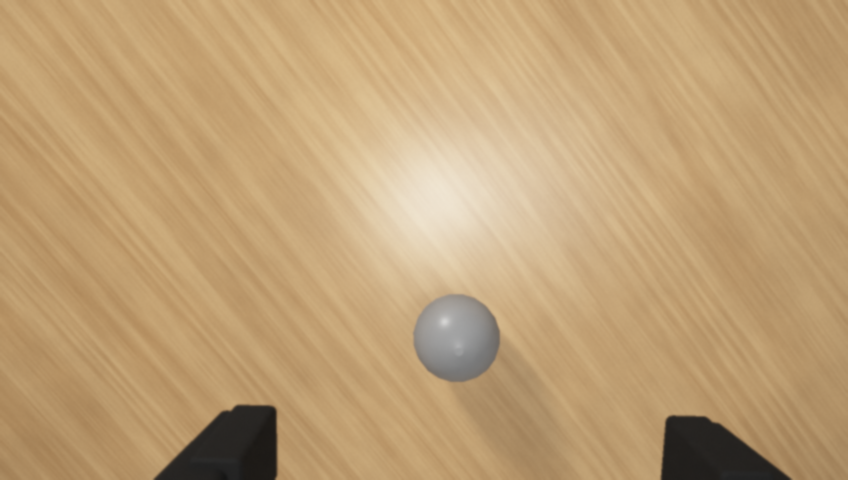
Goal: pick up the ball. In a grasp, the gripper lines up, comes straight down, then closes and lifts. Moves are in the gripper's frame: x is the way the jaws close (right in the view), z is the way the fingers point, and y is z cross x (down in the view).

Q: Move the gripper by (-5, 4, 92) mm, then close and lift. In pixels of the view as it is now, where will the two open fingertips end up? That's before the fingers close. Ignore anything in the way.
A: (330, 330) and (541, 335)

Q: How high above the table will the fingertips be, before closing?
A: 13 mm

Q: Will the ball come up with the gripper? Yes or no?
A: Yes

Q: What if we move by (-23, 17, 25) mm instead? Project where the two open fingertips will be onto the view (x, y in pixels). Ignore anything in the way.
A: (215, 455) and (524, 462)

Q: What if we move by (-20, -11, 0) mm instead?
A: (177, 389) and (565, 398)

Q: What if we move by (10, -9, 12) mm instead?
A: (336, 379) and (688, 387)

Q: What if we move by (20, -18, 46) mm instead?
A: (392, 305) and (668, 312)

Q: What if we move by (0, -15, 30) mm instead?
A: (308, 330) and (616, 337)

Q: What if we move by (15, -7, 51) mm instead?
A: (375, 337) and (641, 343)
